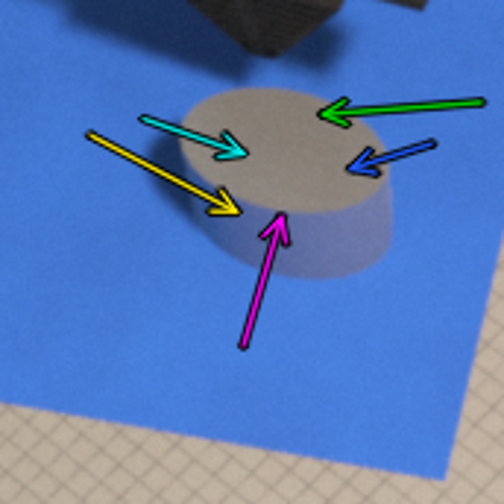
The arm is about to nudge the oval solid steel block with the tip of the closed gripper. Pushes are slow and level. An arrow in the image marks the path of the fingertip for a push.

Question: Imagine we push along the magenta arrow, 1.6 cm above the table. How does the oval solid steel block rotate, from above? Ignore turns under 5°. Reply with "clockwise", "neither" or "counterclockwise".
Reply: neither

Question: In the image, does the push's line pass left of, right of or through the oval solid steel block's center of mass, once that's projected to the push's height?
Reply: Through it

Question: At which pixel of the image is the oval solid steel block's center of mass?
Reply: [287, 183]

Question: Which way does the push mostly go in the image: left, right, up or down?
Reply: up

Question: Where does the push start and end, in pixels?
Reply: From [243, 346] to [281, 217]
